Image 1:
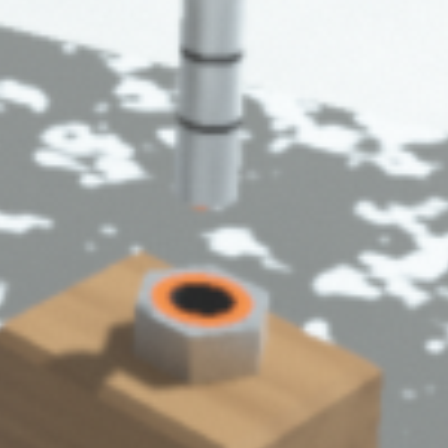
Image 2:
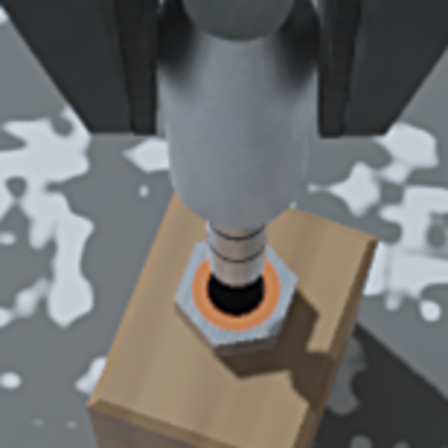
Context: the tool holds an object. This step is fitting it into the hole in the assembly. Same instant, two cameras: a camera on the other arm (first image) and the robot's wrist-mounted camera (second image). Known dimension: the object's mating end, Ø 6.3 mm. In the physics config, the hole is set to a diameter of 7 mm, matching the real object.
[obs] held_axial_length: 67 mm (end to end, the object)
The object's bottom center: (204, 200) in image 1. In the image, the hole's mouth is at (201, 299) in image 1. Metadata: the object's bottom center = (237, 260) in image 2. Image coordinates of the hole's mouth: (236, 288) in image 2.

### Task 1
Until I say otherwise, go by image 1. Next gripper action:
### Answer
It's lined up and straight, so push it straight in.
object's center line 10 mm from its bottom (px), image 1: (208, 111)
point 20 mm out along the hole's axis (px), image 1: (208, 124)
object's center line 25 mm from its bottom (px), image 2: (237, 182)
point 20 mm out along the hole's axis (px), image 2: (238, 234)
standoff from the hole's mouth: 11.4 mm
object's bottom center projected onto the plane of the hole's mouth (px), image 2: (236, 289)
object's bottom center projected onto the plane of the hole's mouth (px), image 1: (200, 299)
